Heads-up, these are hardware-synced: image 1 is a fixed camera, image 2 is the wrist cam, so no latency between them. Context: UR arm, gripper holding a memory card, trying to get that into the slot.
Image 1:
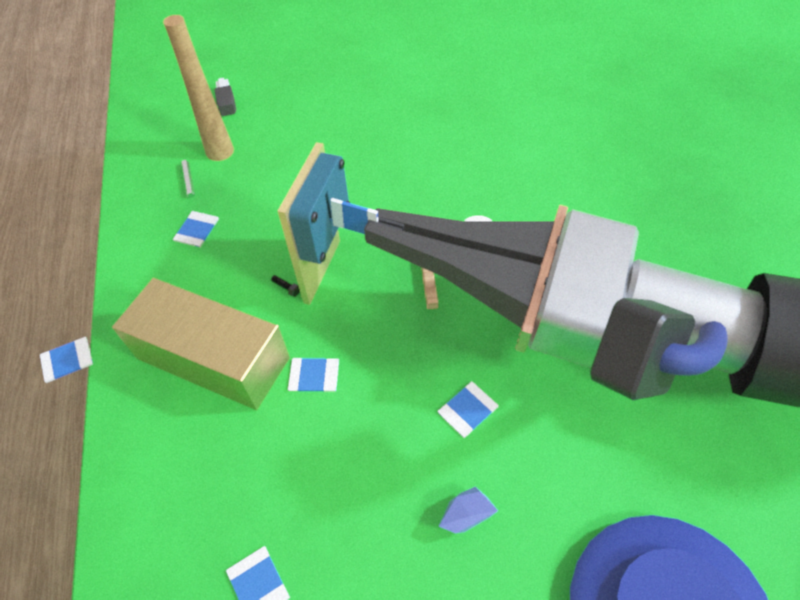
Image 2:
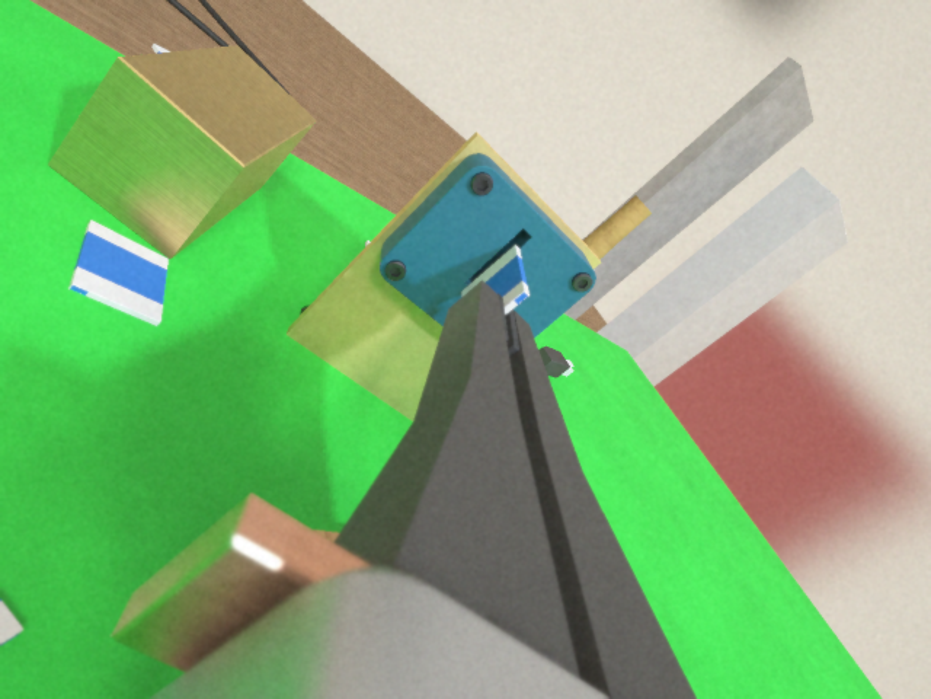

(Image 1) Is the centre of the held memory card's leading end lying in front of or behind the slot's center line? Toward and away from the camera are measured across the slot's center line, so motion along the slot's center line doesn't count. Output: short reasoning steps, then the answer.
Image 1: leading end at (332, 212), slot at (328, 207)
Image 2: leading end at (490, 270), slot at (498, 260)
Let g be the gap along the axis, d the offset away from image 1's camera, and s the offset downward in image 1
s ≈ 2.6 mm
In image 1 it looks 2.9 mm out along the axis: 0.94 g + 0.33 d = 2.9
In image 2 it looks 2.3 mm out along the axis: 0.44 g + 0.84 d - 0.32 s = 2.3
Solving: g = 2.2 mm, d = 2.6 mm
So: behind
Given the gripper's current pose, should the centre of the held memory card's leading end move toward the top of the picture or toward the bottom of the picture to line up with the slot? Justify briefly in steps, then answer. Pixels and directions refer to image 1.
Leading end at (332, 212), slot at (328, 207)
Gap along the axis ≈ 2.2 mm
Pushed straight in, it lands at (329, 211)
Its miss has a component of 4.0 px toward the bottom of the picture
Scale that way ≈ 1.52 px/mm
Offset = 4.0 / 1.52 = 2.6 mm
So: up
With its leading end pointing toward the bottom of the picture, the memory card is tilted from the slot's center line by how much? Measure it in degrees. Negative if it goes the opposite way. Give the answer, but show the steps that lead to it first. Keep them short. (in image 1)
Leading end at (332, 212)
20 mm back along its center line: (360, 220)
If it were straight, that would be at (360, 218)
The difference has a component of 2.1 px toward the bottom of the picture
At about 1.53 px/mm, that's 2.1 / 1.53 = 1.4 mm
Its tail end leans asin(1.4 / 20) = 4° that way, so its leading end points toward the top of the picture
So: -4
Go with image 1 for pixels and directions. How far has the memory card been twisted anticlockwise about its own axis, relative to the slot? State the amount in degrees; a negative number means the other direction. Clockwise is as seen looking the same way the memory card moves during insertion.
-1
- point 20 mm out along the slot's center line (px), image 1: (357, 213)
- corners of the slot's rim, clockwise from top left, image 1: (327, 190), (332, 218), (330, 222), (325, 195)
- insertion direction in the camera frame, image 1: [-0.95, -0.23, 0.19]
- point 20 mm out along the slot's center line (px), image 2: (506, 288)
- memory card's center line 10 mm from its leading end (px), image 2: (491, 284)
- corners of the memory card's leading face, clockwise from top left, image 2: (461, 291), (515, 244), (519, 249), (465, 295)
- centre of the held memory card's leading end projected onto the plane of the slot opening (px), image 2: (489, 267)
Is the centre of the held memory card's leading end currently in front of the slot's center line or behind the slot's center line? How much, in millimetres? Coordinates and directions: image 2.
1.6 mm behind
